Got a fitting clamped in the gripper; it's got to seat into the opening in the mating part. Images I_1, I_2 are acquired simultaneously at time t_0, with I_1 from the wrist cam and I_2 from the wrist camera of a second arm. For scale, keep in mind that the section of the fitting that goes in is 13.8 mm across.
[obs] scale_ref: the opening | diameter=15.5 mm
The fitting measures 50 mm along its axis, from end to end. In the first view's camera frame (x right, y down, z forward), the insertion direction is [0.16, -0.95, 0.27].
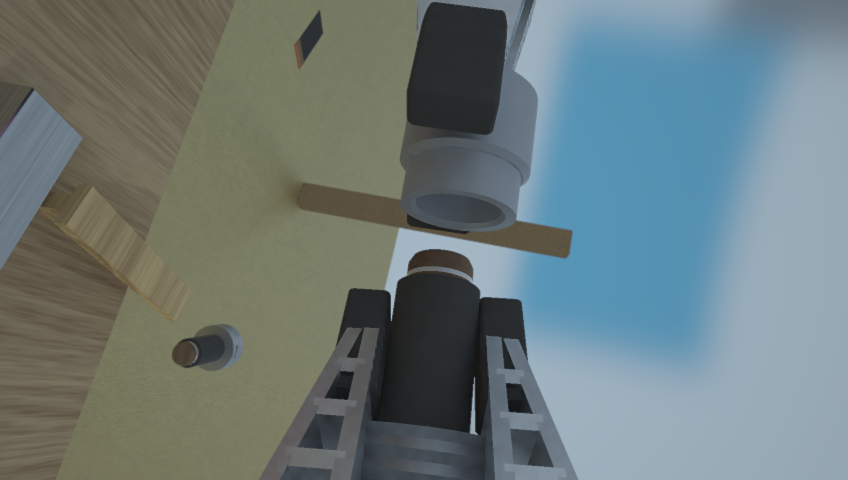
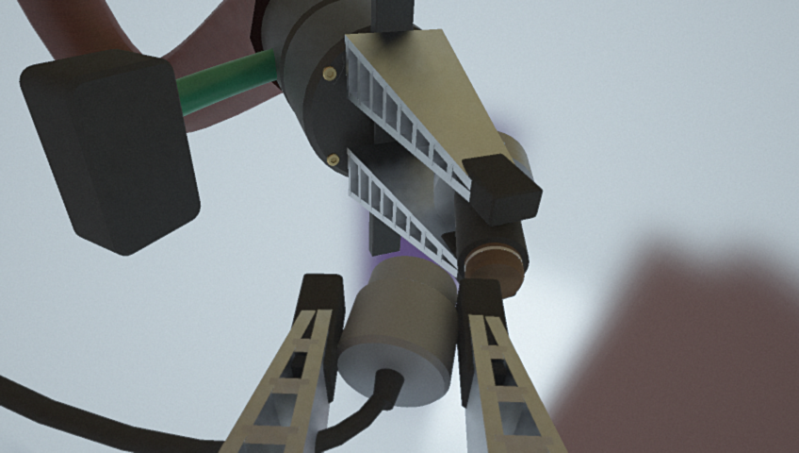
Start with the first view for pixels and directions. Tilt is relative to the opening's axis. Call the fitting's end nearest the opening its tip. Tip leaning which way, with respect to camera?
Away from the camera.

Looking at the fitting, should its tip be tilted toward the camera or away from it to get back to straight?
toward

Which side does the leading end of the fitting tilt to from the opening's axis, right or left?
left

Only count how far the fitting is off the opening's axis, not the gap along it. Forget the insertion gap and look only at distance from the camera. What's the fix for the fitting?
Move it toward the camera.

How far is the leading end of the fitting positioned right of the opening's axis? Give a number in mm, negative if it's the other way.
-1.7

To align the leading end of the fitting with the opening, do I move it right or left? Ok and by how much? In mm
1.7 mm right
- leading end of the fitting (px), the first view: (441, 261)
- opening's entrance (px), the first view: (457, 212)
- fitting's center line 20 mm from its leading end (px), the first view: (431, 355)
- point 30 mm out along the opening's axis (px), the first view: (432, 384)
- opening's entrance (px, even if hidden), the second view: (413, 288)
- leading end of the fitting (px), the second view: (495, 282)
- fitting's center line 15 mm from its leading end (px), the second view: (489, 241)
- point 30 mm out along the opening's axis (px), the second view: (433, 209)
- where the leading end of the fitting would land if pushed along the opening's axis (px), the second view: (493, 297)
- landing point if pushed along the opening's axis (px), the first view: (444, 239)
